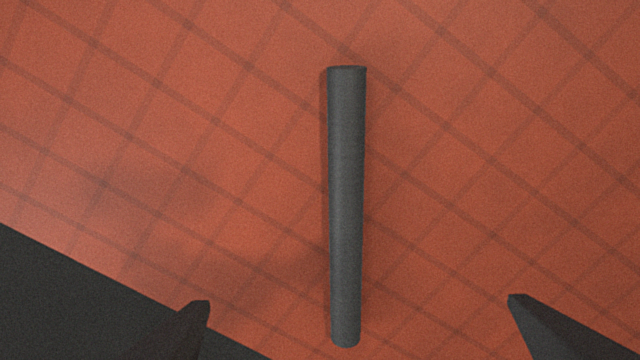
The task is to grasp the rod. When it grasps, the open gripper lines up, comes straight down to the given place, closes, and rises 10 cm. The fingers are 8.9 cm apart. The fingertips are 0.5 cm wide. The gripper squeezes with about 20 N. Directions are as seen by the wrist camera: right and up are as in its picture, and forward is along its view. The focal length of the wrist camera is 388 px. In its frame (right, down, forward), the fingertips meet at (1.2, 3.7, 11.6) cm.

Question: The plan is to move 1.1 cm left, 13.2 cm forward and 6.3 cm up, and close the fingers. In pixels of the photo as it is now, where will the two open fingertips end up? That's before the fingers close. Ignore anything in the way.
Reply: (251, 140) and (390, 137)

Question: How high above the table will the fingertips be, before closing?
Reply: 1.4 cm

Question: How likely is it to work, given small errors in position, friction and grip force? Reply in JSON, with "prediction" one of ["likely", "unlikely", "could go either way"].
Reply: {"prediction": "could go either way"}

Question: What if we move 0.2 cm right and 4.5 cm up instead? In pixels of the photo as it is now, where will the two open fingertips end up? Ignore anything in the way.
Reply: (218, 156) and (515, 149)

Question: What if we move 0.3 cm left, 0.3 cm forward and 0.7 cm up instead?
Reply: (203, 278) and (493, 272)
